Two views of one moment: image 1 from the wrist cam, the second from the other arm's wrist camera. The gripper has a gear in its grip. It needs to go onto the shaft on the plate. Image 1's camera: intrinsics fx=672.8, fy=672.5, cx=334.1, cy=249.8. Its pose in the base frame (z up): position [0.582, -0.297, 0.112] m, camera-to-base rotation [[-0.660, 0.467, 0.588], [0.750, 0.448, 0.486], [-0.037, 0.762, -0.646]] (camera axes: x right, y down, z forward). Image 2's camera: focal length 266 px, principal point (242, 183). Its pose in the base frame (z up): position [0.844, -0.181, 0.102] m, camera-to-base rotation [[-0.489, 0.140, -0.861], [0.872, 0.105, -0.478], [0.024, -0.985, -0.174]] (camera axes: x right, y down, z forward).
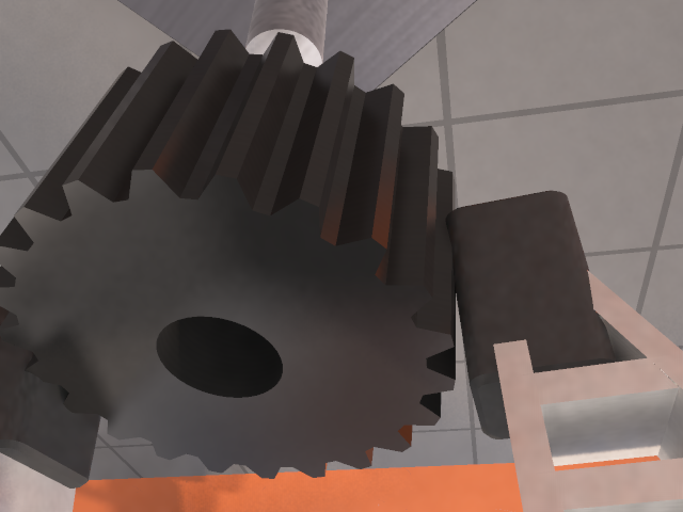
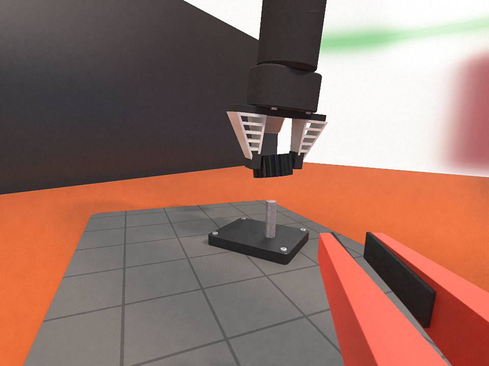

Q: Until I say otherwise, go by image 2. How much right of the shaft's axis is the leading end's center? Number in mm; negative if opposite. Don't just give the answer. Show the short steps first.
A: Leading end at (273, 175), shaft at (271, 201)
Gap along the axis ≈ 23.5 mm
Pushed straight on, it lands at (272, 201)
Its miss has a component of 0.7 px right
Scale that way ≈ 1.1 px/mm
Offset = 0.7 / 1.1 = 0.6 mm
Answer: +0.6
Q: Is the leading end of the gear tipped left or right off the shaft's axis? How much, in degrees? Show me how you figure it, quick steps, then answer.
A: Leading end at (273, 175)
10 mm back along its center line: (272, 164)
If it were straight, that would be at (273, 164)
The difference has a component of 1.4 px left
At about 1.12 px/mm, that's 1.4 / 1.12 = 1.2 mm
Its rear end leans asin(1.2 / 10) = 7° that way, so its leading end points right
Answer: 7° right
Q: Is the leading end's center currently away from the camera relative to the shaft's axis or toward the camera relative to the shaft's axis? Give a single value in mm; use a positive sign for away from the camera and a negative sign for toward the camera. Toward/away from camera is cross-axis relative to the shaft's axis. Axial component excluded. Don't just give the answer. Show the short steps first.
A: Image 2: leading end at (273, 175), shaft at (271, 201)
Image 1: leading end at (269, 205), shaft at (282, 64)
Let g be the gap along the axis, d the offset away from image 2's camera, and s the offset to the right in image 2
s ≈ 0.7 mm
In image 2 it looks 22.9 mm out along the axis: 0.97 g + 0.24 d = 22.9
In image 1 it looks 13.2 mm out along the axis: 0.57 g - 0.81 d + 0.12 s = 13.2
Solving: g = 23.5 mm, d = 0.4 mm
Answer: +0.4
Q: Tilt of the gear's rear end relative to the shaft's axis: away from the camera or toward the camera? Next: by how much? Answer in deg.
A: 4° away
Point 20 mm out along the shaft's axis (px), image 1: (265, 181)
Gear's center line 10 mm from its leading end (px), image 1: (245, 278)
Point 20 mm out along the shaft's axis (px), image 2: (272, 179)
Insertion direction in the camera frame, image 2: [-0.02, 0.98, 0.17]
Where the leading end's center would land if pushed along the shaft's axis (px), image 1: (289, 63)
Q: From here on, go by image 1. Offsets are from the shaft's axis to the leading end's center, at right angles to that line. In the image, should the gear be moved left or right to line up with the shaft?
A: Left
